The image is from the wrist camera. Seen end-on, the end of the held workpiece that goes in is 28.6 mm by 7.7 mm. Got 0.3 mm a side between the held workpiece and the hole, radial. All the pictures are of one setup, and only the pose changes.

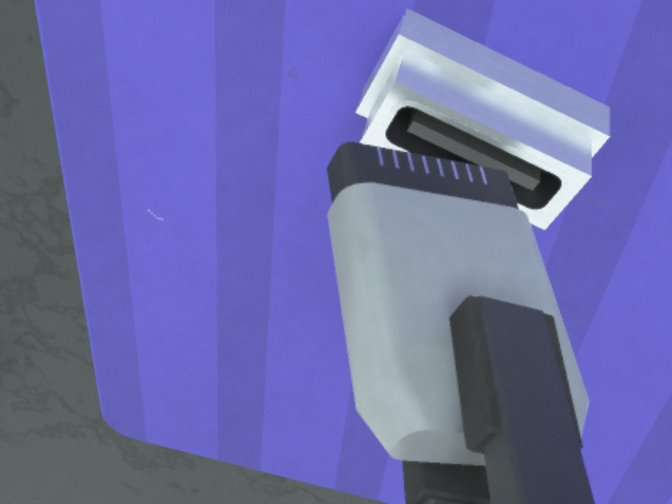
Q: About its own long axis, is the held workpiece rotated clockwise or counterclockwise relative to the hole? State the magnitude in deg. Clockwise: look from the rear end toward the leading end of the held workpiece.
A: counterclockwise, 1°
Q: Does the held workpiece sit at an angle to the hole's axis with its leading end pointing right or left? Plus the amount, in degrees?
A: left, 20°
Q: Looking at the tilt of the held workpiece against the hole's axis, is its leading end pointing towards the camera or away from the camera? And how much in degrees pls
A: towards, 8°
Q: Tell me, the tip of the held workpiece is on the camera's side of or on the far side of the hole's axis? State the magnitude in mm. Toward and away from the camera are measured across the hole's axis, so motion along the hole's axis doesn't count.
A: camera's side, 2.8 mm
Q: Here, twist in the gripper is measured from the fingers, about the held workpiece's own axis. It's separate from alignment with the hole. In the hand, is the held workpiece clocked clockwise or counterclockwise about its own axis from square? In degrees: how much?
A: 0°

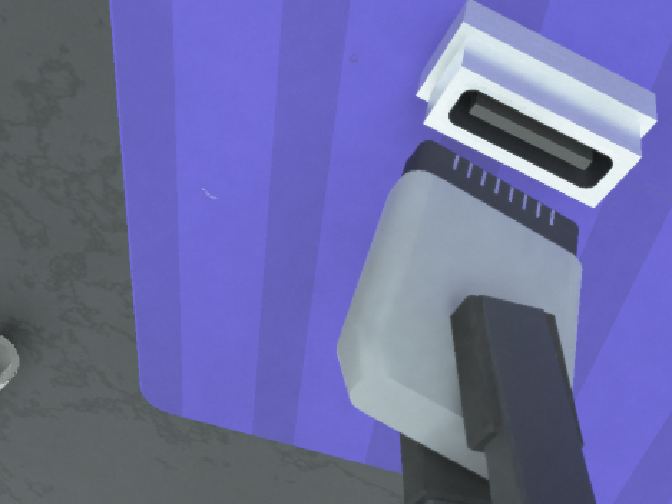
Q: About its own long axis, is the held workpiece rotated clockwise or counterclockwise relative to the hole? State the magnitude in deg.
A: clockwise, 3°
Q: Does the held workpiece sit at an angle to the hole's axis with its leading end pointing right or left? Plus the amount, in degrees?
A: right, 2°
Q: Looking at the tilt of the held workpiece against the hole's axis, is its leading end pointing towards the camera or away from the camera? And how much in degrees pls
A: away, 1°
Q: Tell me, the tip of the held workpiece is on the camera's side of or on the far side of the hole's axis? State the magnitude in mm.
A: camera's side, 2.3 mm
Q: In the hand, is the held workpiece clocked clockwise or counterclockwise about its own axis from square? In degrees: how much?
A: clockwise, 4°
